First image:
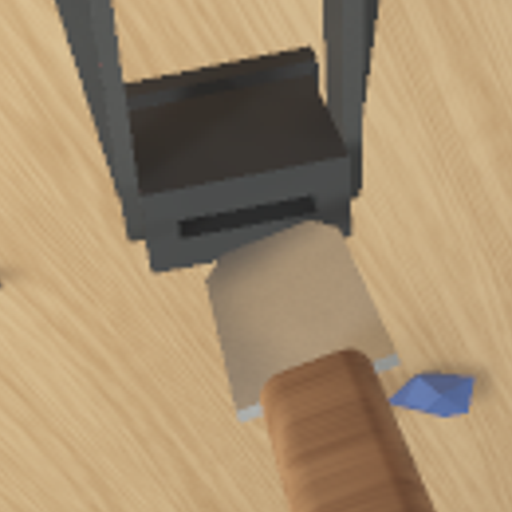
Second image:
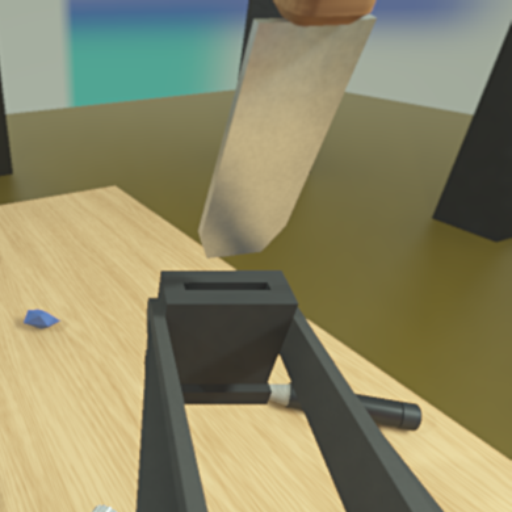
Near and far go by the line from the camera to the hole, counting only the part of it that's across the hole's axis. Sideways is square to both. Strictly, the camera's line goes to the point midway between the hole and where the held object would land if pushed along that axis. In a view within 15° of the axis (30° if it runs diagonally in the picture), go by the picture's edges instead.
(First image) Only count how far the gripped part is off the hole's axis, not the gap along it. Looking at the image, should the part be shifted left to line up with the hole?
Yes
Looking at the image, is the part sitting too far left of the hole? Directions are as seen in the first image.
No
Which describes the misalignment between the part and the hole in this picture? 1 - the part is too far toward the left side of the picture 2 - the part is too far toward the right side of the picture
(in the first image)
2
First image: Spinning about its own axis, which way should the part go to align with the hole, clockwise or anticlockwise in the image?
It should go clockwise.
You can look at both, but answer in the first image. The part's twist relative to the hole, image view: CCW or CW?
CCW
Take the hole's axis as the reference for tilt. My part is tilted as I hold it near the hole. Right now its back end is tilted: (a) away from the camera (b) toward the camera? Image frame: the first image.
b
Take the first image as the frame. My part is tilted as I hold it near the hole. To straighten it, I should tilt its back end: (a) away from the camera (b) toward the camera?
a
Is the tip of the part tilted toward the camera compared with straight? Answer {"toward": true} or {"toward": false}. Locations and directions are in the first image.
{"toward": false}
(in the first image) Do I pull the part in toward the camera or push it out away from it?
Push it out away from the camera, 1.7 mm.
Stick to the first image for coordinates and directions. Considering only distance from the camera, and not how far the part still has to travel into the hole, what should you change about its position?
Move it farther from the camera
